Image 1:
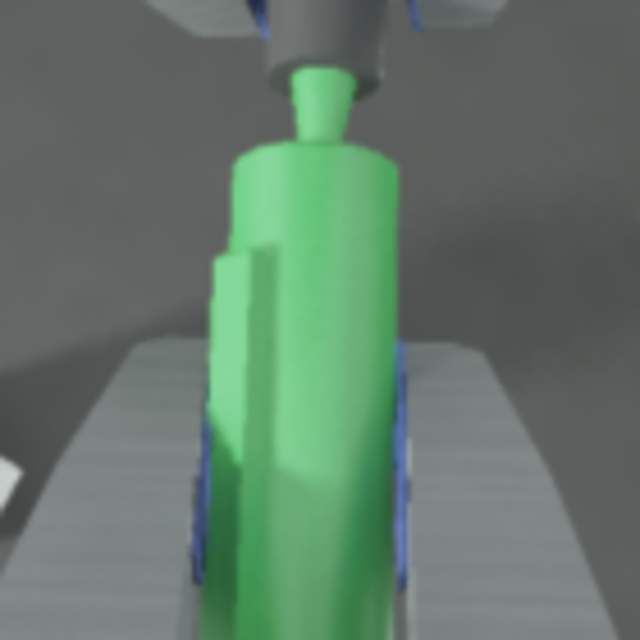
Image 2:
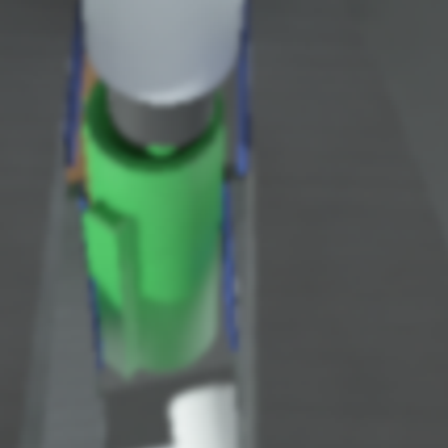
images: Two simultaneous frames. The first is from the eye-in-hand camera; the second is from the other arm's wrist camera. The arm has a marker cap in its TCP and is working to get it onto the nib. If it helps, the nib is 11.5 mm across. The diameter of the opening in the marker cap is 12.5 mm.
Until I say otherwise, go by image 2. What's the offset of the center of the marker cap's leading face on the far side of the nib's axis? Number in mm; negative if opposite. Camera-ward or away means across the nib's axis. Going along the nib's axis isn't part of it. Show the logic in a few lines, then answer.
Image 2: leading end at (153, 110), nib at (162, 140)
Image 1: leading end at (315, 169), nib at (320, 149)
Let g be the gap along the axis, d the offset away from image 2's camera, and s the offset to the right in image 2
s ≈ -0.9 mm
In image 2 it looks -3.1 mm out along the axis: 0.54 g - 0.84 d - 0.01 s = -3.1
In image 1 it looks 1.9 mm out along the axis: 0.93 g + 0.37 d - 0.05 s = 1.9
Solving: g = 0.4 mm, d = 4.0 mm
=> 4.0

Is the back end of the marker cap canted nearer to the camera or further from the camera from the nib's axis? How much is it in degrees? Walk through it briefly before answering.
Leading end at (153, 110)
50 mm back along its center line: (161, 313)
If it were straight, that would be at (154, 322)
The difference has a component of 8.7 px further from the camera
At about 7.11 px/mm, that's 8.7 / 7.11 = 1.2 mm
Its back end leans asin(1.2 / 50) = 1° that way, so its leading end points nearer to the camera
=> further, 1°

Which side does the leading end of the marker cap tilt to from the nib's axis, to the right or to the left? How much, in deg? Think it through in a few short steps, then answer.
Leading end at (153, 110)
50 mm back along its center line: (161, 313)
If it were straight, that would be at (154, 322)
The difference has a component of 6.9 px to the right
At about 7.43 px/mm, that's 6.9 / 7.43 = 0.9 mm
Its back end leans asin(0.9 / 50) = 1° that way, so its leading end points to the left
=> left, 1°

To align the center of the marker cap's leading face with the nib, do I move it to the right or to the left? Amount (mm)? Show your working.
Leading end at (153, 110), nib at (162, 140)
Gap along the axis ≈ 0.4 mm
Pushed straight on, it lands at (153, 108)
Its miss has a component of 8.5 px to the left
Scale that way ≈ 9.46 px/mm
Offset = 8.5 / 9.46 = 0.9 mm
=> right, 0.9 mm
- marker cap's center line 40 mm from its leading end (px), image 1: (304, 606)
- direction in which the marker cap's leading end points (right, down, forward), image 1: [0.03, -0.96, 0.27]
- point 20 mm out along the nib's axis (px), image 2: (161, 236)
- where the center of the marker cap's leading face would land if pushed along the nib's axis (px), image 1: (315, 165)
